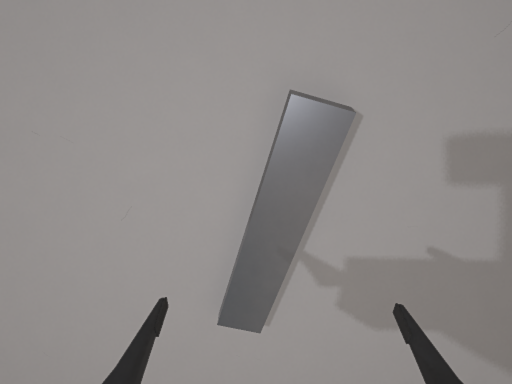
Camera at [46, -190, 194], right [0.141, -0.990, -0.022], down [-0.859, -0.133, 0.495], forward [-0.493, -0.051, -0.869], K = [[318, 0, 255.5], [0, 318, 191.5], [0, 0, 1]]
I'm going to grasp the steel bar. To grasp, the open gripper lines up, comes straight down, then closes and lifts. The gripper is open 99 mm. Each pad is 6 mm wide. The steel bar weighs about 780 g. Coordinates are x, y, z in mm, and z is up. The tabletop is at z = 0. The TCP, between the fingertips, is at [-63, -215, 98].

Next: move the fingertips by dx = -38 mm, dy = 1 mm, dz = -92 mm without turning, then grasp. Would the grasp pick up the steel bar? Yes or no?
Yes

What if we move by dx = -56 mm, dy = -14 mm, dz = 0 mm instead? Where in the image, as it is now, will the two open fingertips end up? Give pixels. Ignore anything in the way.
[193, 376] and [381, 382]

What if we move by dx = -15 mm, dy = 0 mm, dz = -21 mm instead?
[177, 289] and [368, 294]
